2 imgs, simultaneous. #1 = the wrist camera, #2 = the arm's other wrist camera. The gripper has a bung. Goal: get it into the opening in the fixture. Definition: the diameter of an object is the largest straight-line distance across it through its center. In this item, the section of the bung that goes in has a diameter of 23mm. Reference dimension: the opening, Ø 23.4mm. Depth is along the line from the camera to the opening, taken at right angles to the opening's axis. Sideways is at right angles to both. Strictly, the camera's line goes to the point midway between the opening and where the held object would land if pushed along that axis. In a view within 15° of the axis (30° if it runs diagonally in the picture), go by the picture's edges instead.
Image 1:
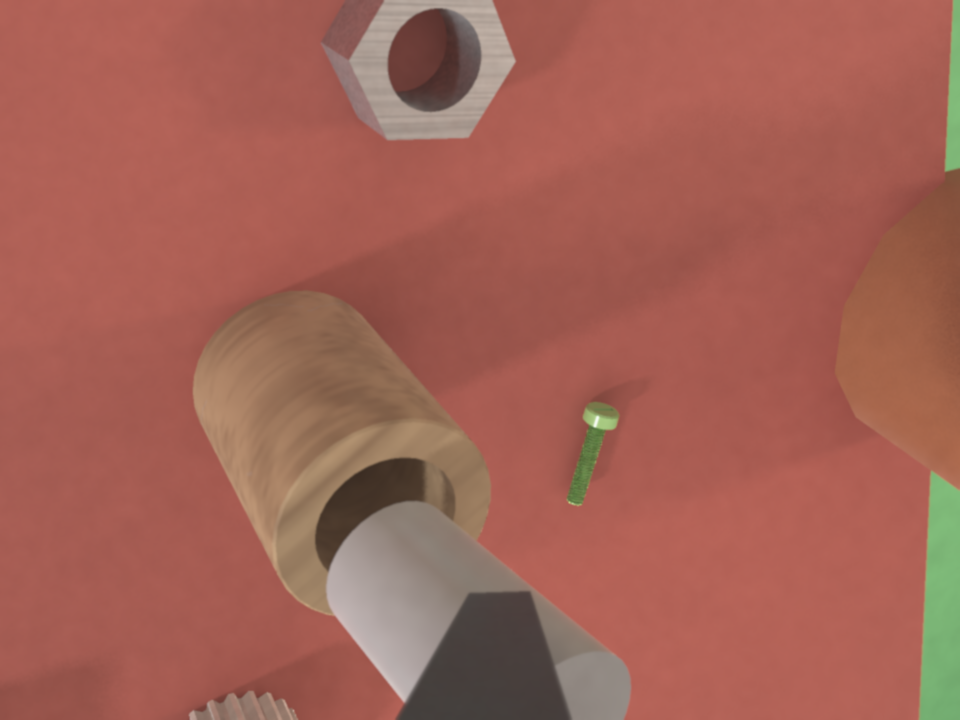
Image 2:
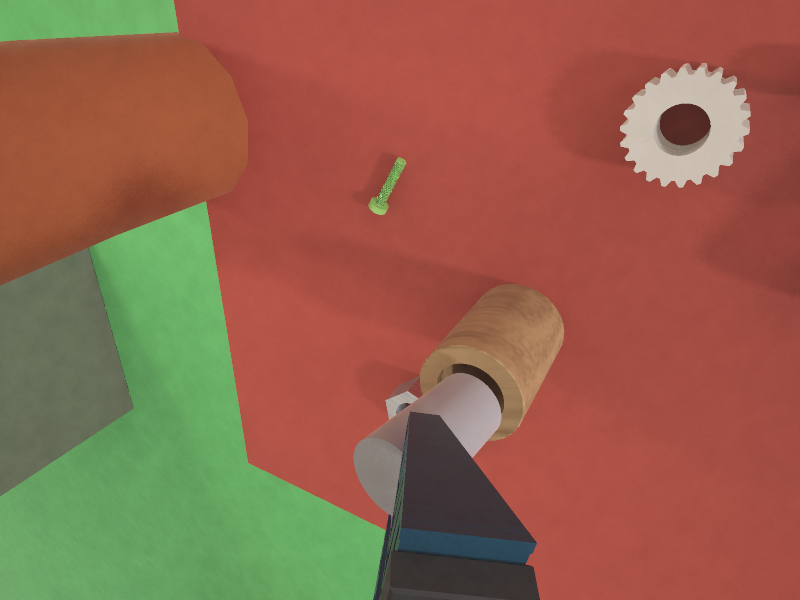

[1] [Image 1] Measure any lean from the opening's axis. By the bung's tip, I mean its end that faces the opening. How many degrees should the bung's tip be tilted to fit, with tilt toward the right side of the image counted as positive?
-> 8°
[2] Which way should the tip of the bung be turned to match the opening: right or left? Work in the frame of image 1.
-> Right
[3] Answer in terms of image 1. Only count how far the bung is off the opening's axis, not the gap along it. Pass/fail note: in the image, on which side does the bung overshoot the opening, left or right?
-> Left
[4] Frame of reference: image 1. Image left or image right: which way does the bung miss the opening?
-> Image left
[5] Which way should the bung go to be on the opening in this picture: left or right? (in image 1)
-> right
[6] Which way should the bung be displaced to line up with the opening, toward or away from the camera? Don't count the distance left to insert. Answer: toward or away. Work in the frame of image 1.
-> toward
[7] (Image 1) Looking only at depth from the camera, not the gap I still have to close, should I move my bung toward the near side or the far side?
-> Toward the near side.
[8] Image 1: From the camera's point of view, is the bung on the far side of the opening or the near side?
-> The far side
